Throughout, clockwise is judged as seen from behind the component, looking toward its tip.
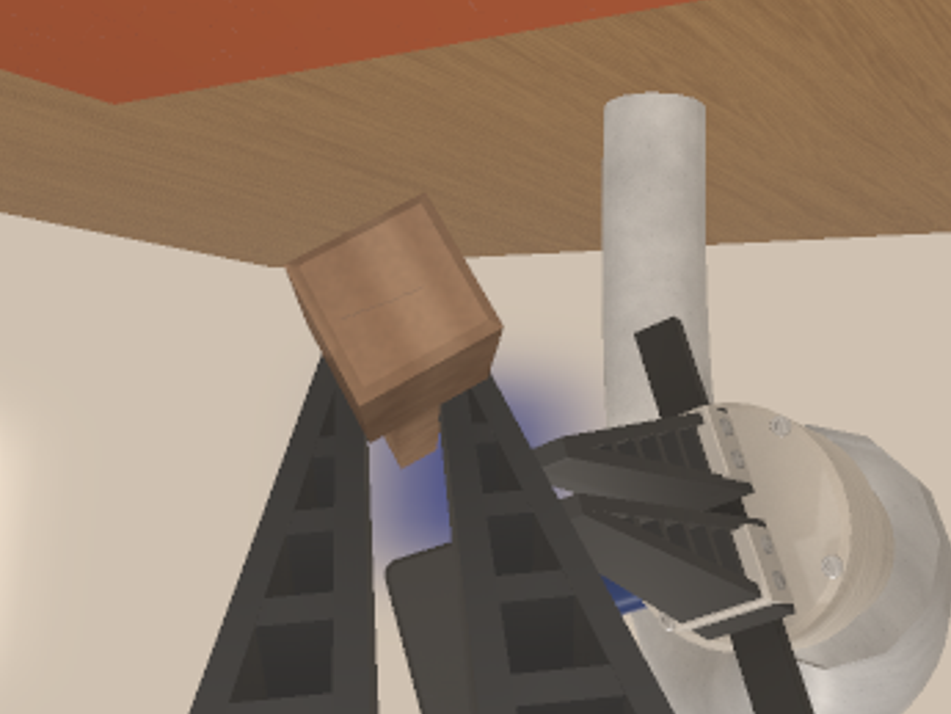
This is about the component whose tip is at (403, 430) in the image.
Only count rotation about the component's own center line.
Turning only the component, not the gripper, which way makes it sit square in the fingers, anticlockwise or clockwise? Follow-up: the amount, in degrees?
clockwise, 24°
